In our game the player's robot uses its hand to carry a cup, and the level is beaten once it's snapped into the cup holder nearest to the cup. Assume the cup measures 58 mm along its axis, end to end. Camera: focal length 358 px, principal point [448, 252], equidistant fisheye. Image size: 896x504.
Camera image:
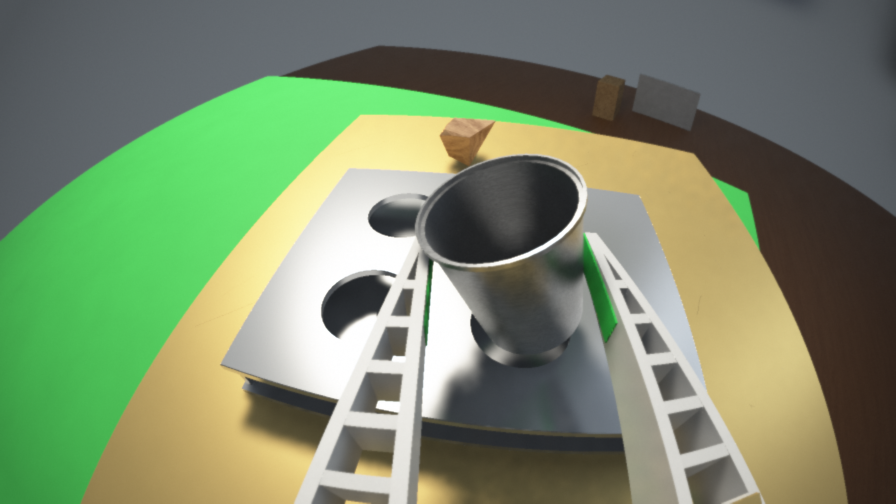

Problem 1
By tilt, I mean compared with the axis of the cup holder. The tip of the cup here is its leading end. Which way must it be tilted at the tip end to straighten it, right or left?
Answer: left
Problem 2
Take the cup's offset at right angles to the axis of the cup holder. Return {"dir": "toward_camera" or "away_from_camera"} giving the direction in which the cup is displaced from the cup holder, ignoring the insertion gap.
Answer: {"dir": "away_from_camera"}
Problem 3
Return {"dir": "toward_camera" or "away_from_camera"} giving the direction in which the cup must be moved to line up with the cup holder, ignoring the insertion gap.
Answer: {"dir": "toward_camera"}
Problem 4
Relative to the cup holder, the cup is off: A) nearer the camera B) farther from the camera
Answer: B
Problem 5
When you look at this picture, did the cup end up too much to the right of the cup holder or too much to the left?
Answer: right
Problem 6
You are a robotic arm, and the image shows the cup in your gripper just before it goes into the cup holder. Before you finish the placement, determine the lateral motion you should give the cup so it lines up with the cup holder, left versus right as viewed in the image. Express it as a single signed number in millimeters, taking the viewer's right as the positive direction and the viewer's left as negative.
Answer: -3.1 mm
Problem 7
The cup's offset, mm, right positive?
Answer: 3.1 mm
